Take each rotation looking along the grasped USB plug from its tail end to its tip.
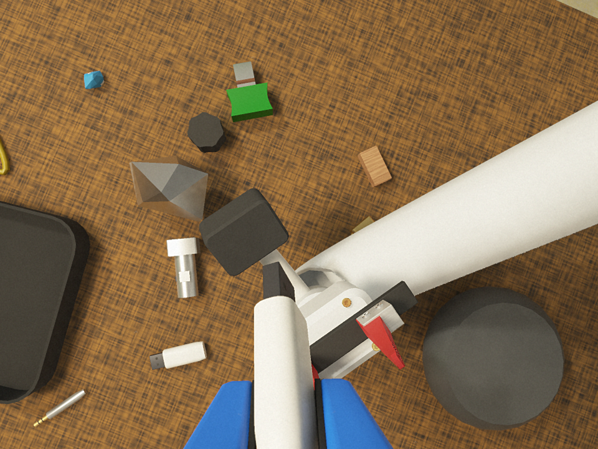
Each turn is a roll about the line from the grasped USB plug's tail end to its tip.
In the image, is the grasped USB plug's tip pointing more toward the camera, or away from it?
Away

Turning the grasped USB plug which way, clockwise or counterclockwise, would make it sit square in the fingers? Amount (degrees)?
20° clockwise

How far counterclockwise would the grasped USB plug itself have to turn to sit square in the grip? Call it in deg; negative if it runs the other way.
-20
